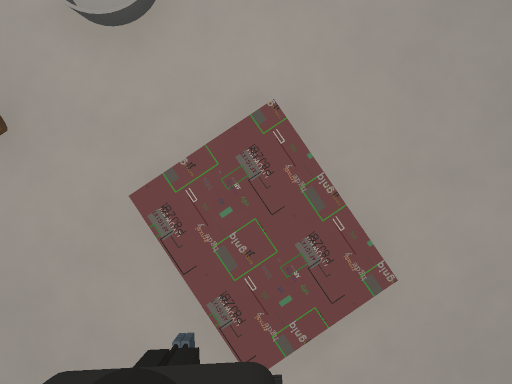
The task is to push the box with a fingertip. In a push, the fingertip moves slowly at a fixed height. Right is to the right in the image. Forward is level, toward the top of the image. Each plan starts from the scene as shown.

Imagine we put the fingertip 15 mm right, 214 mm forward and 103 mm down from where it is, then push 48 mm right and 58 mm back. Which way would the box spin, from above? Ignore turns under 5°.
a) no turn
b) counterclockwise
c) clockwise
c

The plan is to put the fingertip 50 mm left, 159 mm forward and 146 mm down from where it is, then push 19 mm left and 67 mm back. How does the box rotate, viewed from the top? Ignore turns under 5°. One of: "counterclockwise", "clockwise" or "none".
counterclockwise

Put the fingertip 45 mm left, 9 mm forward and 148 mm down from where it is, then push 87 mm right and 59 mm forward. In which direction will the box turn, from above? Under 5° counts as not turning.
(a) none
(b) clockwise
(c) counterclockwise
a

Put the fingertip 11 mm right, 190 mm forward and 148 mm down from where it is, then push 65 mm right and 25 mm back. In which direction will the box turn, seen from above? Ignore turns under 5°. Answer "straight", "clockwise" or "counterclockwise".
clockwise

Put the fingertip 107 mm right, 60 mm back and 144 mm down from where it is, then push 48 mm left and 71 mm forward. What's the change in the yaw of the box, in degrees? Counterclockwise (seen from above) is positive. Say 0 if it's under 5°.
-11

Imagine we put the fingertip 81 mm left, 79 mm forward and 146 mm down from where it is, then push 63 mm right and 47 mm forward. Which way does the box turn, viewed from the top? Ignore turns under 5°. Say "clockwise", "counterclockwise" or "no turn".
clockwise

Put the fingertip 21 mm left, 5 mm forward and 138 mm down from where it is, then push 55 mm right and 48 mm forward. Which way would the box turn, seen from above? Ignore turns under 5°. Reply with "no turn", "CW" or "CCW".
no turn

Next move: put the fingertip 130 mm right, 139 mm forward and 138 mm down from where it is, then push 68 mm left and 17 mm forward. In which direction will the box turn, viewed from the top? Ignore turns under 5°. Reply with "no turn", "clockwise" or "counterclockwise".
counterclockwise

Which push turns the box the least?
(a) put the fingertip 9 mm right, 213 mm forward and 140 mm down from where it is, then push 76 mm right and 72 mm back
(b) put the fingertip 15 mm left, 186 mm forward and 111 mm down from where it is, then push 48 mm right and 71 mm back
(b)

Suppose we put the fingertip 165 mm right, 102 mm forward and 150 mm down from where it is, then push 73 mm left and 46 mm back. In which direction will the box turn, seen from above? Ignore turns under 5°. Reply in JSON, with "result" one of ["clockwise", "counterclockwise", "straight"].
{"result": "clockwise"}
